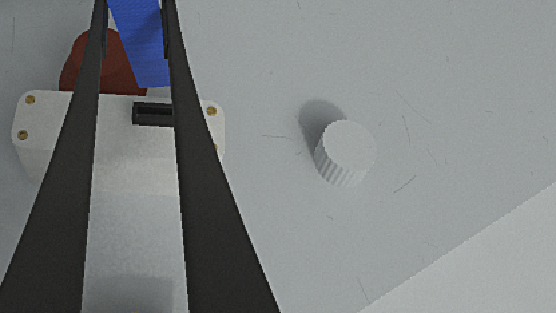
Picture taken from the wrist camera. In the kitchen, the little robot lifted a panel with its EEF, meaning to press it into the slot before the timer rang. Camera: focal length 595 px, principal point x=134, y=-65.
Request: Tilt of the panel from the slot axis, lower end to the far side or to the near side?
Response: far side

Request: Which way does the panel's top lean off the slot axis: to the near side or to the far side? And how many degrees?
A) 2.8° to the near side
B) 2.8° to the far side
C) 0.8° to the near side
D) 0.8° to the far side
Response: A

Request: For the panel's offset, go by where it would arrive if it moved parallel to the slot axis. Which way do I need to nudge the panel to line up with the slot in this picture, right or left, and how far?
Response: Left, 1.0 mm

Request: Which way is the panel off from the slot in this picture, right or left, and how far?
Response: Right, 1.0 mm

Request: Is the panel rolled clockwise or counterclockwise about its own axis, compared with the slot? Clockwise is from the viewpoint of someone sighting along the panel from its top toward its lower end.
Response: counterclockwise

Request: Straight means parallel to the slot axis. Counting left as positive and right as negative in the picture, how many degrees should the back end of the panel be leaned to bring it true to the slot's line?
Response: -8.7°

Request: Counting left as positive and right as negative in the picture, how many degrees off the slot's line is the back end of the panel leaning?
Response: 8.7°
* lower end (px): x=159, y=84
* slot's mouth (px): x=156, y=110
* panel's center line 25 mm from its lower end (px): x=149, y=54
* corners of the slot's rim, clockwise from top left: x=137, y=105, x=175, y=108, x=175, y=115, x=136, y=112
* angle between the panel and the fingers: 65.3°
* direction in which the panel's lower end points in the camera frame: [0.17, 0.64, 0.75]
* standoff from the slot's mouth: 24.5 mm
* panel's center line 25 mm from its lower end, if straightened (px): x=160, y=51
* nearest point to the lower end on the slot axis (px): x=156, y=82
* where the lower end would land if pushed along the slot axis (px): x=158, y=112
